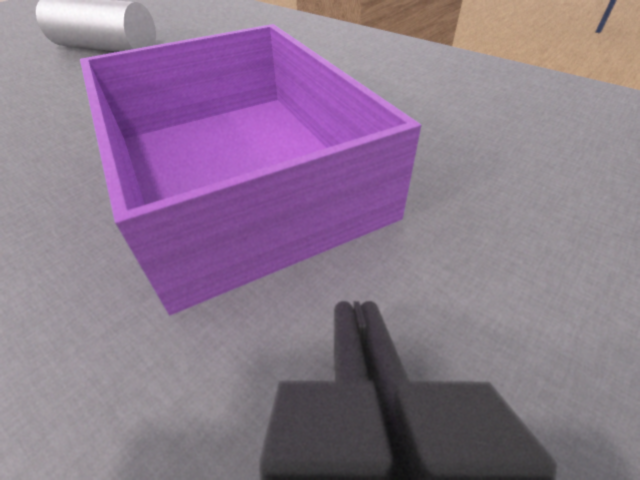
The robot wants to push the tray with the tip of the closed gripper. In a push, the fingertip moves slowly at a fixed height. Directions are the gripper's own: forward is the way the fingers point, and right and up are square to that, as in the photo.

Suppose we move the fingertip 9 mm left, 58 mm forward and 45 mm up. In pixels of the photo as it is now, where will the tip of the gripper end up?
[329, 198]

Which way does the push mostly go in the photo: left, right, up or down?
up

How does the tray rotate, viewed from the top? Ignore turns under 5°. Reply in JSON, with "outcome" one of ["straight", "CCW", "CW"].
{"outcome": "CCW"}

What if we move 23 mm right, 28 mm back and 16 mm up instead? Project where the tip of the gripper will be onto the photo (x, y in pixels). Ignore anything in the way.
[450, 318]

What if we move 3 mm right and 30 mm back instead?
[374, 377]

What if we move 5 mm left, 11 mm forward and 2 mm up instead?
[339, 316]

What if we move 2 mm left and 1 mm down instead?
[350, 336]
